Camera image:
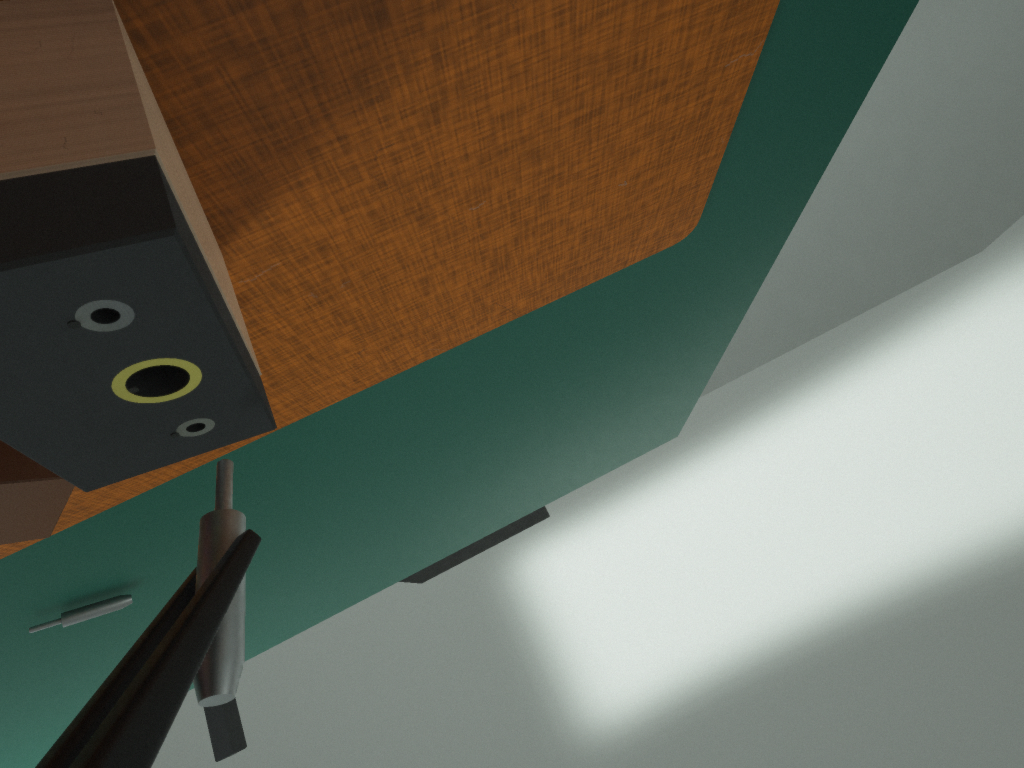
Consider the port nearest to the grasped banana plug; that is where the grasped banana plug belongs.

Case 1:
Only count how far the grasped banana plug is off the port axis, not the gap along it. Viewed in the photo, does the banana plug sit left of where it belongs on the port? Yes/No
No

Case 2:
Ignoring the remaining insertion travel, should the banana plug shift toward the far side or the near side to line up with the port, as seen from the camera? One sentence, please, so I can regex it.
It should shift toward the near side.

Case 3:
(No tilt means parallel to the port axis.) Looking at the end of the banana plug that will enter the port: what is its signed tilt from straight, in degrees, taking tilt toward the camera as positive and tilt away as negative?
-12°

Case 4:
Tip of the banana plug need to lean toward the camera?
Yes

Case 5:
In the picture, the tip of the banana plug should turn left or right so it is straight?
left
